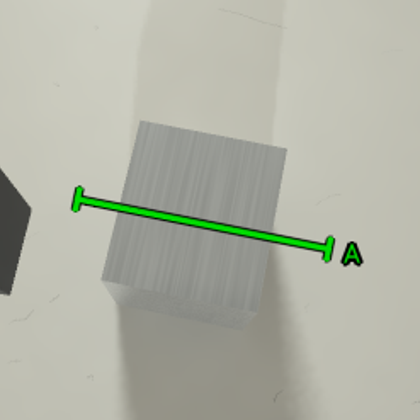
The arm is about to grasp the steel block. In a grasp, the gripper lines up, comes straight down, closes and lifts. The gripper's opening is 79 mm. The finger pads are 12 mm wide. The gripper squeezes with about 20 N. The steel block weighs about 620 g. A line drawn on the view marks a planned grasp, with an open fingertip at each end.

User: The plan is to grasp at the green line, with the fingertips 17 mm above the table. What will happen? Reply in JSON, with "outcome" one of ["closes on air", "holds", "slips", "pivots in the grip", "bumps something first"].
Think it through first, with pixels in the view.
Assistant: Open fingertips: [77, 199] and [328, 249]
Way in: clear.
The fingers overlap it by 23 mm from their tips.
Width at the pads: 41 mm
Once gripped, the pads press on it head-on.
Weight: about 620 g
Center of mass: [194, 232], 4 mm horizontally from the middle of where it's gripped
The pads can hold that.
Answer: {"outcome": "holds"}
